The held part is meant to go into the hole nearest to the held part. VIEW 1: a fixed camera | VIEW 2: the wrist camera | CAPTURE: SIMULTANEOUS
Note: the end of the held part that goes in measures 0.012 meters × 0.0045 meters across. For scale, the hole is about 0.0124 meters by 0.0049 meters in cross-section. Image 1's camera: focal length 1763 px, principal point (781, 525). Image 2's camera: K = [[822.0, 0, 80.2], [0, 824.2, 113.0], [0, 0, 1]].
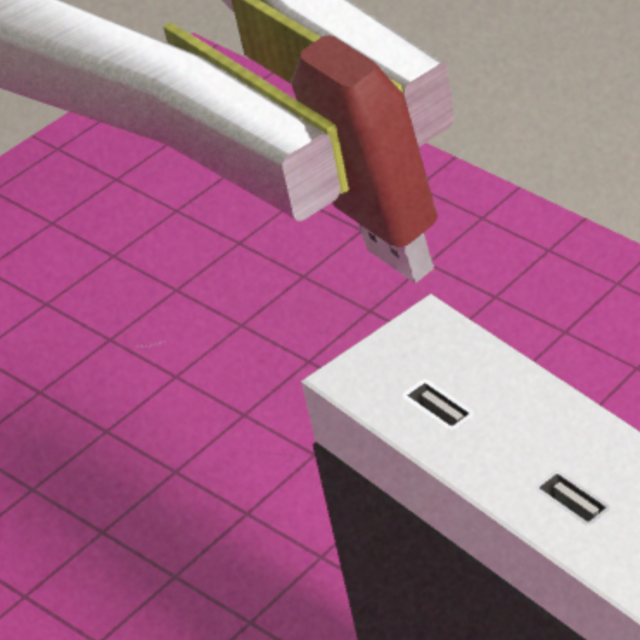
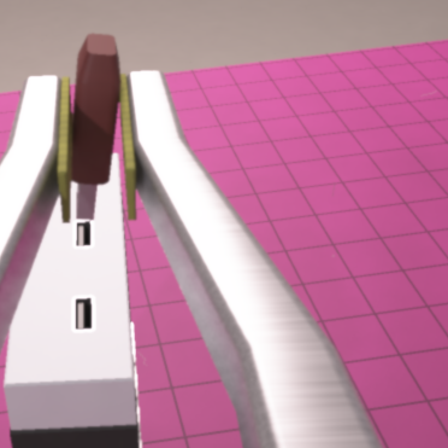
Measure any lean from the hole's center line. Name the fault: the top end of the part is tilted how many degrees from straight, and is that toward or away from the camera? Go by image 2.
2 degrees away from the camera
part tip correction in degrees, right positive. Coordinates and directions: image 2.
9
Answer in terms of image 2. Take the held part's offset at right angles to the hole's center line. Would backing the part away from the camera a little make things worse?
No
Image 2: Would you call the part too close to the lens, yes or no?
Yes
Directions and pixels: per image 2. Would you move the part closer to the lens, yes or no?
No
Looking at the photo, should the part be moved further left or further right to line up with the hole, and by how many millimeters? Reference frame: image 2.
Further left, 2.8 mm
